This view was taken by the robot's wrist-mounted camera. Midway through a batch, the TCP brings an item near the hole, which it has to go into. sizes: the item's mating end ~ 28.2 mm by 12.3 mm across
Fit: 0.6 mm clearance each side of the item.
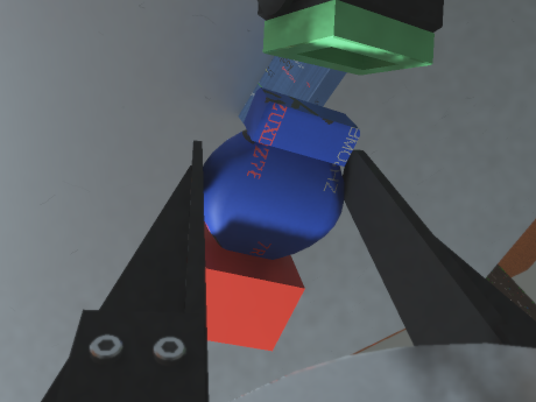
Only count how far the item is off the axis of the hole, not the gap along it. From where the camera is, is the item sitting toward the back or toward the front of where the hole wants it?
front
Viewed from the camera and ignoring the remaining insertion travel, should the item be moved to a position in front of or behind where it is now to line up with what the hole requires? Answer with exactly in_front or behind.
behind
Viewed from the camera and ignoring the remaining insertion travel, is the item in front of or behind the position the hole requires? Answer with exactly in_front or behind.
in_front
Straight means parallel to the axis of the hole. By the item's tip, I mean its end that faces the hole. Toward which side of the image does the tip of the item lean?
Right
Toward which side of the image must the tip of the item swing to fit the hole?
Left
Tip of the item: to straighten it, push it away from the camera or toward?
Away
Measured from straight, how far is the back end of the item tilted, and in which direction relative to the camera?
20.8°, away from the camera
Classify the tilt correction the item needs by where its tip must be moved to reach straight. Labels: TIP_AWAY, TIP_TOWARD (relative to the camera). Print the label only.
TIP_AWAY
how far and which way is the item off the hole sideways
10.0 mm left
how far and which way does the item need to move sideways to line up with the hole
10.0 mm right
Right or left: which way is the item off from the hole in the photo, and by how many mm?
Left, 10.0 mm
